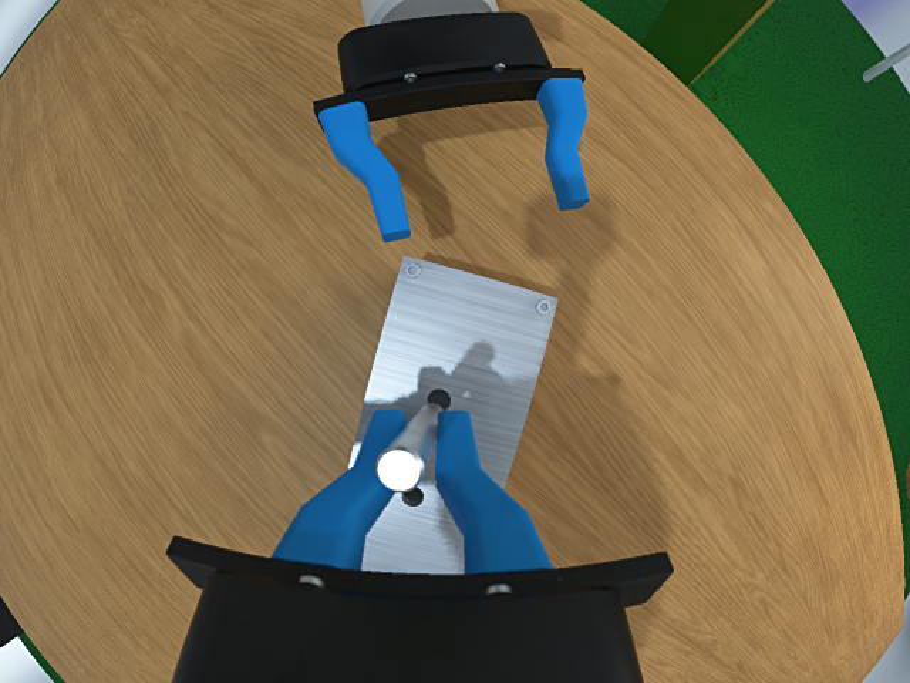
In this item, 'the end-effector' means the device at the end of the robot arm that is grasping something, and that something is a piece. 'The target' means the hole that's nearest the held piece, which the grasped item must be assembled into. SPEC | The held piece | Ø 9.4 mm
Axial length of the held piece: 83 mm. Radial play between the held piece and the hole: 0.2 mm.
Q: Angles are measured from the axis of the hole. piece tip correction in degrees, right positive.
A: -2
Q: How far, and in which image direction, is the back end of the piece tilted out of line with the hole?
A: 2° to the left
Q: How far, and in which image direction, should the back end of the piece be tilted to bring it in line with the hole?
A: 2° to the right
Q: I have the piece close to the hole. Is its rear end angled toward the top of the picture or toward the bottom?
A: Top
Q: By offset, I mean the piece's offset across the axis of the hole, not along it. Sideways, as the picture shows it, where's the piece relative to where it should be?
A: Too far left
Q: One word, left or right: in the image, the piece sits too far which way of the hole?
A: left
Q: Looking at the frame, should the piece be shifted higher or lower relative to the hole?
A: Higher
